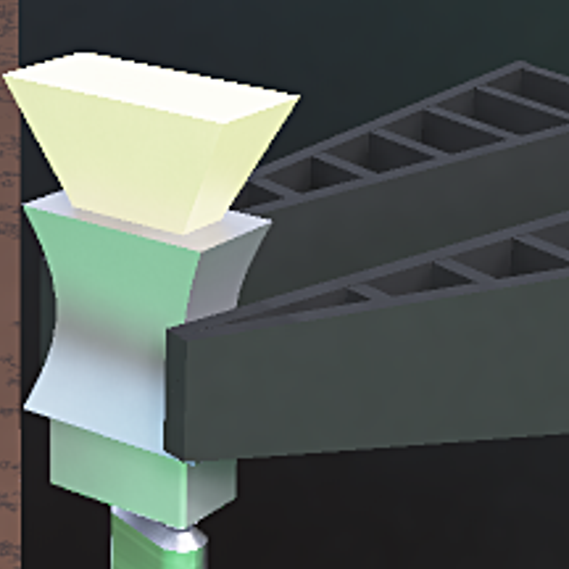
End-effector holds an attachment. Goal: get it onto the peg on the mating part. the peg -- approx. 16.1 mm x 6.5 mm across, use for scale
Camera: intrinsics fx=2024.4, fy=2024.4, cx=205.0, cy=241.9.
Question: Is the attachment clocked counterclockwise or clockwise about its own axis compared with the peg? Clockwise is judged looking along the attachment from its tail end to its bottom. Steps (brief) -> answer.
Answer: Across its bottom, its midline runs from (75, 467) to (210, 515)
Matched to the peg, that would run from (96, 459) to (189, 523)
So it's rolled about 19° counterclockwise
=> counterclockwise
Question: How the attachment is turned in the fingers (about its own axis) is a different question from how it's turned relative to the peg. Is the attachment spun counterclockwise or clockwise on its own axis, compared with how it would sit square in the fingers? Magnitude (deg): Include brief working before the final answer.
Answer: Across its bottom, its midline runs from (75, 467) to (210, 515)
Square in the fingers, that would run from (96, 459) to (189, 523)
So it's rolled about 19° counterclockwise
=> 19° counterclockwise
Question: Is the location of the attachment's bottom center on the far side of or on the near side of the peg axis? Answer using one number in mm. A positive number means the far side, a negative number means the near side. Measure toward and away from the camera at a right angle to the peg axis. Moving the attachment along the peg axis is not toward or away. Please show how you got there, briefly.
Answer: Bottom at (141, 490), peg at (158, 511)
Gap along the axis ≈ 2.6 mm
Pushed straight on, it lands at (141, 509)
Its miss has a component of 2.2 px to the far side
Scale that way ≈ 3.64 px/mm
Offset = 2.2 / 3.64 = 0.6 mm
=> 0.6
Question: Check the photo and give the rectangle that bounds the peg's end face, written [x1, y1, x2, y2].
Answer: [126, 491, 192, 532]
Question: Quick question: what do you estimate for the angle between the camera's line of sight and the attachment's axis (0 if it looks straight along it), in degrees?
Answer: 64
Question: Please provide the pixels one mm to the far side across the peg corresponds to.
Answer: 3.6
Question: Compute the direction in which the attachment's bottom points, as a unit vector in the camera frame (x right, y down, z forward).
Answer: [-0.03, 0.94, 0.33]
